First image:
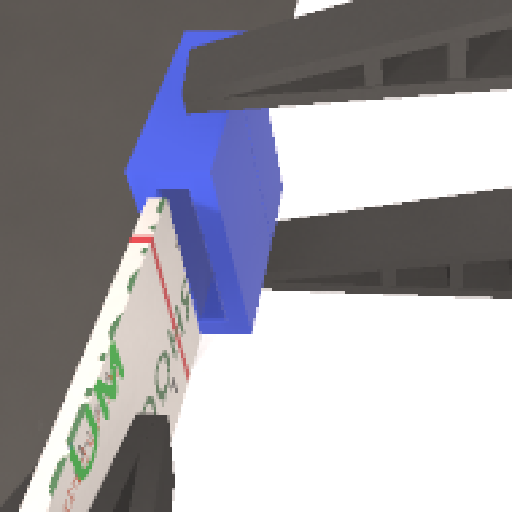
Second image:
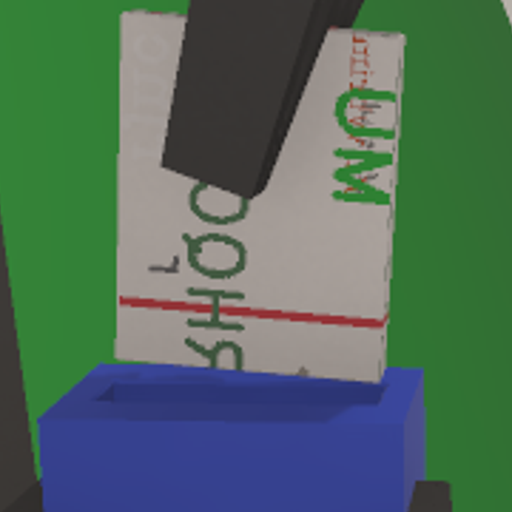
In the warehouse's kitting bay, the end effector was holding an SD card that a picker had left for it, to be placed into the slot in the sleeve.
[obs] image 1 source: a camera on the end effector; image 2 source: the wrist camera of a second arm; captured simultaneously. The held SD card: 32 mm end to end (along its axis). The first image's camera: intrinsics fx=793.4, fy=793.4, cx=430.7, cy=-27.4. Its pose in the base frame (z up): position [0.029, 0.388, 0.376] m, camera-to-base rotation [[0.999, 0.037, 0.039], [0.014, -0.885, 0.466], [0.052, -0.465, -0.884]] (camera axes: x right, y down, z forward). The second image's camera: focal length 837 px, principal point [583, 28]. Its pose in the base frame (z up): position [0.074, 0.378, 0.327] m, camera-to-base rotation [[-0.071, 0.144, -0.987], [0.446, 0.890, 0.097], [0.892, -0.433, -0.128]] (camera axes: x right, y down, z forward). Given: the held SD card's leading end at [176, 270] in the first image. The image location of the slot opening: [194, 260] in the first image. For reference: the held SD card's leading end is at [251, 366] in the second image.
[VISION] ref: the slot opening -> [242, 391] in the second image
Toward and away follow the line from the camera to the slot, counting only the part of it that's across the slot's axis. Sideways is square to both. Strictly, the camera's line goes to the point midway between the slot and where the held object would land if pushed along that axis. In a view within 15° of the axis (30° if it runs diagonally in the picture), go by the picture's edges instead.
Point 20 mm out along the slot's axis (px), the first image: [140, 439]
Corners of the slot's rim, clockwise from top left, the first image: [158, 190], [187, 190], [225, 321], [200, 321]
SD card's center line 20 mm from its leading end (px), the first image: [117, 446]
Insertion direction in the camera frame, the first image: [0.02, -0.57, 0.82]
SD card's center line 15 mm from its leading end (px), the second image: [257, 210]
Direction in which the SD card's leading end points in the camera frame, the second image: [-0.09, 0.99, 0.13]
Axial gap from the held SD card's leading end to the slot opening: 1.5 mm
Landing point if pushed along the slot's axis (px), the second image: [252, 382]
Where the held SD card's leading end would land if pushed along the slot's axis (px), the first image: [180, 259]
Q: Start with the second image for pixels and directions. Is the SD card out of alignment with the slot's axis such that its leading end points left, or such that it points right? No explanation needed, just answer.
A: Left
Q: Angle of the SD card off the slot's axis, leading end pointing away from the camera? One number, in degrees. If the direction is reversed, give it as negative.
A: 2.5
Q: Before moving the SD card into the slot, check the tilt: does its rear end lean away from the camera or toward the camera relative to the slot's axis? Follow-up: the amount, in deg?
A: Toward, 2.5°
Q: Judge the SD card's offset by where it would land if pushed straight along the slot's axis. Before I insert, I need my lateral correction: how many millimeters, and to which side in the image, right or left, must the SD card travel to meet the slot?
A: 0.9 mm, left
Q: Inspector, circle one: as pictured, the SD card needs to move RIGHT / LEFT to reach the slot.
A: Left
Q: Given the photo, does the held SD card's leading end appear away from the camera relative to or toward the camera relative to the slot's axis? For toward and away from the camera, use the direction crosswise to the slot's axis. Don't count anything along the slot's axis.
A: Away
